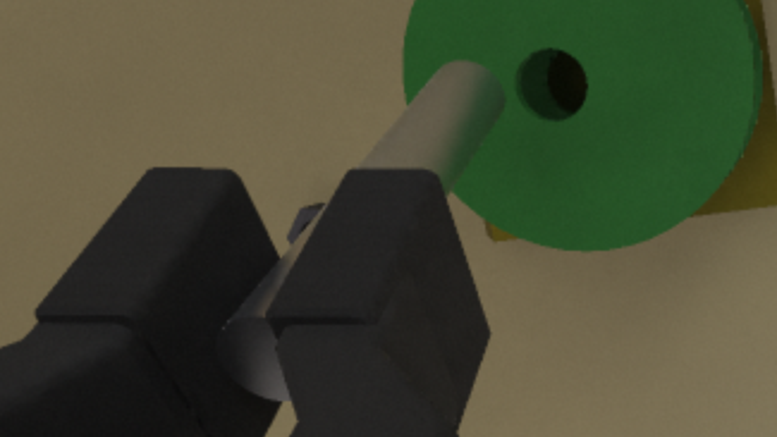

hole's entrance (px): (551, 85)
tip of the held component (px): (468, 94)
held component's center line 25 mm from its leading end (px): (404, 181)
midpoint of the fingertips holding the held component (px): (331, 257)
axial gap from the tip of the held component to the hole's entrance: 16.7 mm
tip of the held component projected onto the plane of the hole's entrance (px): (506, 88)
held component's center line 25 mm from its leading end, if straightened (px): (393, 106)
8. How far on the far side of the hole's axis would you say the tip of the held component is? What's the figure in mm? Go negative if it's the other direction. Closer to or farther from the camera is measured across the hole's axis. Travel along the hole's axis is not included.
7.2
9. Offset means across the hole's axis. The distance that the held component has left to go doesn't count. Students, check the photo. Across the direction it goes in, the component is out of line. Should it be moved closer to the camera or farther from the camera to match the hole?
Closer
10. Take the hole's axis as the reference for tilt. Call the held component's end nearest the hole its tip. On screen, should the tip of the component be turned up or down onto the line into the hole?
down
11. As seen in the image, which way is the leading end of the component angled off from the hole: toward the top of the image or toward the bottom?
top
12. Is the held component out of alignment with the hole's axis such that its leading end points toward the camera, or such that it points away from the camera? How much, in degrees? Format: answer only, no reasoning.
toward, 4 degrees
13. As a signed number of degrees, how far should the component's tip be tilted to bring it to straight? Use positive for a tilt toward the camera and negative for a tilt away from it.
-4°
